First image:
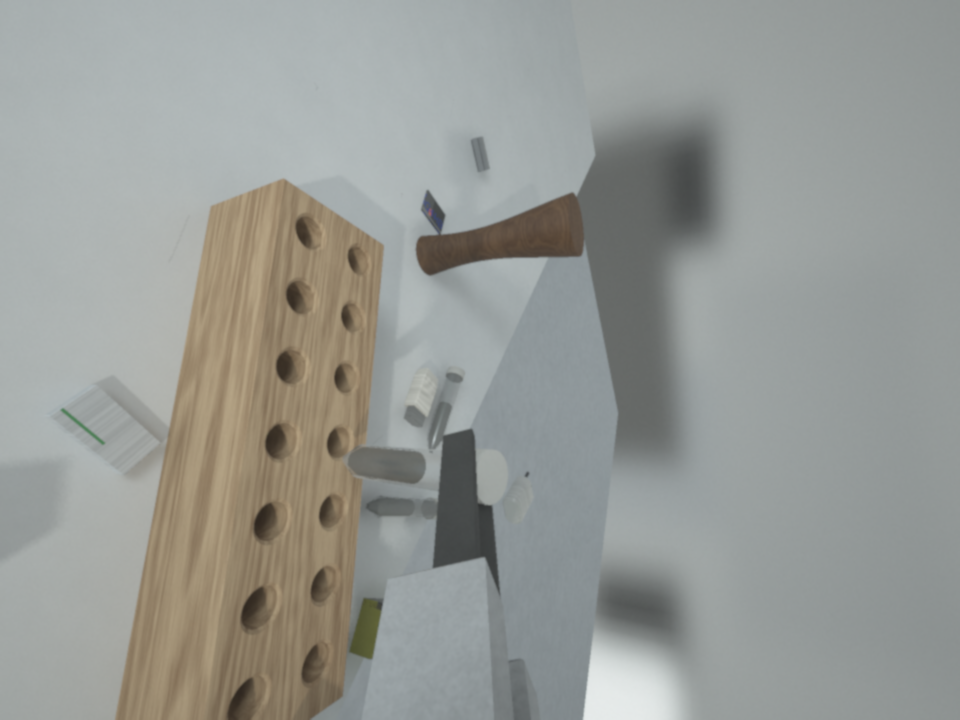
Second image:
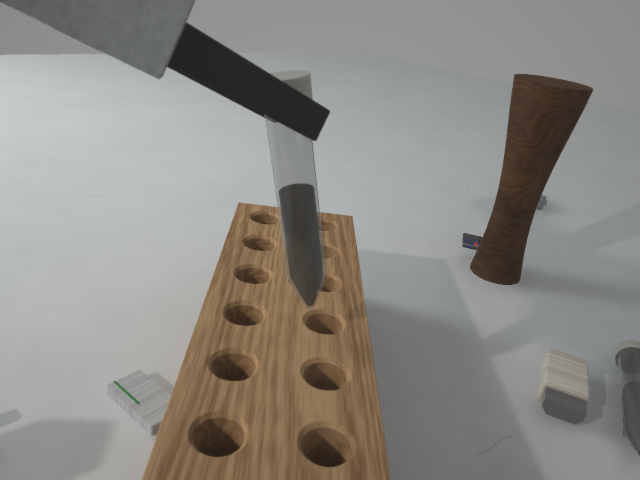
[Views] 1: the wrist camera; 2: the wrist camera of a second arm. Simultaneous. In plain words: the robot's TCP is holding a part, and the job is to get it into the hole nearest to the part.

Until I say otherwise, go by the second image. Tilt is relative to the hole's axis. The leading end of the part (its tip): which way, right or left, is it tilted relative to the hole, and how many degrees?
Right, 13°
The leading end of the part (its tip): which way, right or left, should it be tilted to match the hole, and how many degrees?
Left, 13°
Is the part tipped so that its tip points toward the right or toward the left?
Its tip points toward the right.
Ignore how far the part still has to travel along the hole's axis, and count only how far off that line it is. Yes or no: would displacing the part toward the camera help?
No
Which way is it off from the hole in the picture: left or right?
Left
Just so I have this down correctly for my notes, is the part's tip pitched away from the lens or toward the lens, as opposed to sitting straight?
Away
